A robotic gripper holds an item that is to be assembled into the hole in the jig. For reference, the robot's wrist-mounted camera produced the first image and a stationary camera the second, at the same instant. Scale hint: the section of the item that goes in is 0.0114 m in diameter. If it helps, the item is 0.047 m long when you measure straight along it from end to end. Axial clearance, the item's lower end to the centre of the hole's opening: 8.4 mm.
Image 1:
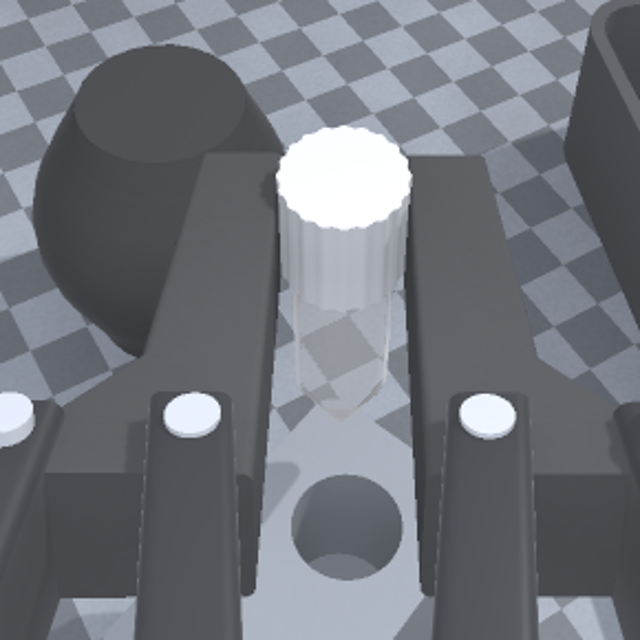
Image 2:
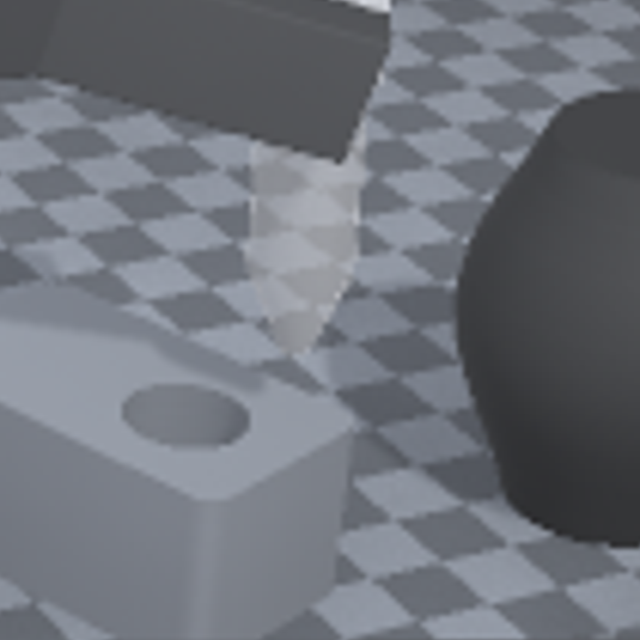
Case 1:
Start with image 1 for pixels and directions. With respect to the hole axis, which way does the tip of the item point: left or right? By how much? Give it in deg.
2.0° right
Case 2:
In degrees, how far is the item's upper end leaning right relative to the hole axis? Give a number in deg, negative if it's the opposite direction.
-2.0
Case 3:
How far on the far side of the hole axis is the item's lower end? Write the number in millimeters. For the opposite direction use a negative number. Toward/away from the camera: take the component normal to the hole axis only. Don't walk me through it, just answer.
10.8
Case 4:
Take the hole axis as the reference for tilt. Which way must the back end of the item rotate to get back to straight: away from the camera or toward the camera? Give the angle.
Away from the camera, 2.6°
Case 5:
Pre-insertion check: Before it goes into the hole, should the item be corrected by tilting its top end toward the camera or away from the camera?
Its top end should be tilted 2.6° away from the camera.
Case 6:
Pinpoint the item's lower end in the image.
(340, 411)
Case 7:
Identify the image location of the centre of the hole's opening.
(347, 525)
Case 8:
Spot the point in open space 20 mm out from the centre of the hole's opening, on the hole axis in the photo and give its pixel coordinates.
(355, 437)
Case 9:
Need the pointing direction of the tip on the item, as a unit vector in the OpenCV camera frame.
[-0.03, 0.75, 0.66]
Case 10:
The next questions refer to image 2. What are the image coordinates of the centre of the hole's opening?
(185, 415)
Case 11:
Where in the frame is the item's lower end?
(294, 351)
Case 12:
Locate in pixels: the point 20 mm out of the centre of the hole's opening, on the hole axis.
(203, 254)
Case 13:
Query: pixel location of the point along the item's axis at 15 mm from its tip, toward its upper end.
(303, 226)
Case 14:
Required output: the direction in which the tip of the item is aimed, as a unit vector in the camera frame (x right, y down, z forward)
[0.02, 0.89, 0.45]
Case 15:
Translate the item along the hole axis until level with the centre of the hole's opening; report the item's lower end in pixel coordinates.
(285, 418)
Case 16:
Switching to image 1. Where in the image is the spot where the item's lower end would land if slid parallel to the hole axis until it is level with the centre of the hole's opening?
(337, 447)
